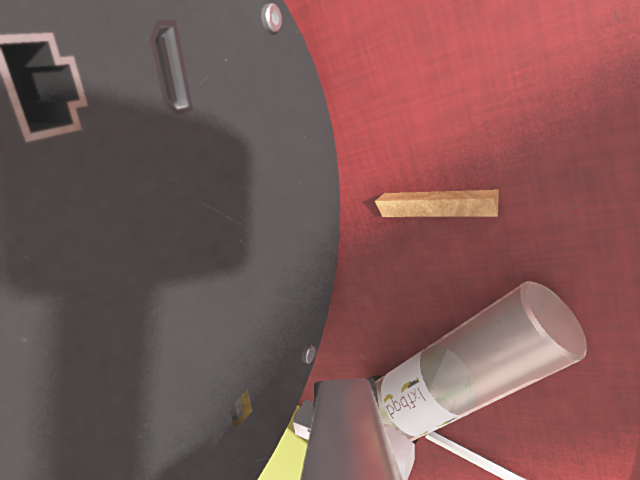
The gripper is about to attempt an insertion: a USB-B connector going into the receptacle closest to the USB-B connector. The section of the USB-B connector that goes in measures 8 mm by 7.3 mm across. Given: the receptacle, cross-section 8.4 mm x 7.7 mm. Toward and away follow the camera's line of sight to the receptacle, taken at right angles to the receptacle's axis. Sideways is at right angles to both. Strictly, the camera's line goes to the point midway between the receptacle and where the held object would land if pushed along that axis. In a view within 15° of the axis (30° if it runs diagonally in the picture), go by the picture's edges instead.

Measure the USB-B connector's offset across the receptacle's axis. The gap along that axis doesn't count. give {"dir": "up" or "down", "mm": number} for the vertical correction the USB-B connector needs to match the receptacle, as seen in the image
{"dir": "down", "mm": 3.6}

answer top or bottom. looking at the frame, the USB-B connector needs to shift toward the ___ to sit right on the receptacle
bottom

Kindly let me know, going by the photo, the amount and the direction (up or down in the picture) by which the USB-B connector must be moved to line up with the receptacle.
Down, 3.6 mm

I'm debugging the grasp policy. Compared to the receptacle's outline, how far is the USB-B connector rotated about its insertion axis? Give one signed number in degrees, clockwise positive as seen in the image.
-7°

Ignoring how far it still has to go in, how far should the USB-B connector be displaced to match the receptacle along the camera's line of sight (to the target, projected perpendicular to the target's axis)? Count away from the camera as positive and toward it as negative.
-13.0 mm

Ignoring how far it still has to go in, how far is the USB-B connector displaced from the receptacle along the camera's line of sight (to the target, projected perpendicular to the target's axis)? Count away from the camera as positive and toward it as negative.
+13.0 mm
